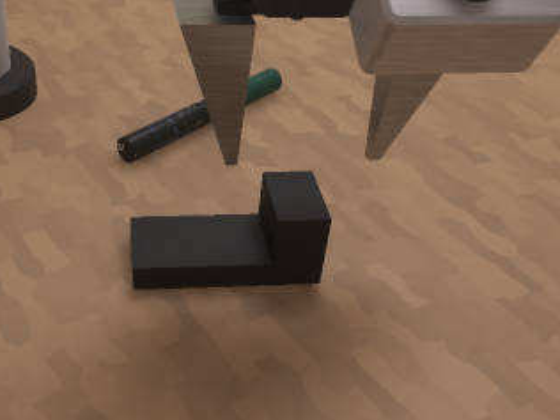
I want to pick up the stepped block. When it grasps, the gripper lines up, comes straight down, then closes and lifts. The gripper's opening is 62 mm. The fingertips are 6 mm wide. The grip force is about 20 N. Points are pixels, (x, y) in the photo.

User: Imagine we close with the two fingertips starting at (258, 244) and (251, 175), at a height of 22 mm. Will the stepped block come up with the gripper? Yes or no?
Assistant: No
